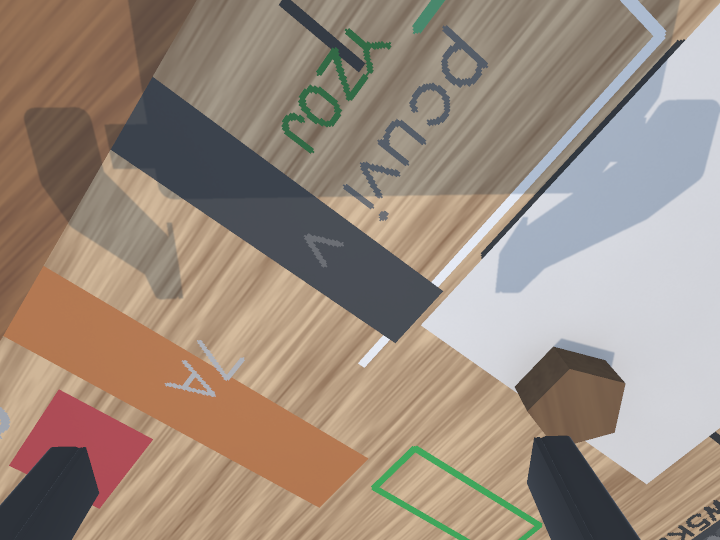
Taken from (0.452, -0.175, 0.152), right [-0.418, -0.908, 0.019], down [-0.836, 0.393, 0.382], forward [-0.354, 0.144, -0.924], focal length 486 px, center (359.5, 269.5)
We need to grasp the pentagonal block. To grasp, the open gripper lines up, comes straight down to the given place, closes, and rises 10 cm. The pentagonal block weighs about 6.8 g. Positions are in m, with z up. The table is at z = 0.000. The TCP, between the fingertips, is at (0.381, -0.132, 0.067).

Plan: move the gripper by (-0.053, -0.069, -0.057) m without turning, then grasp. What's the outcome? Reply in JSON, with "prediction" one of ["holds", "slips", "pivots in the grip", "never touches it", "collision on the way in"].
{"prediction": "holds"}
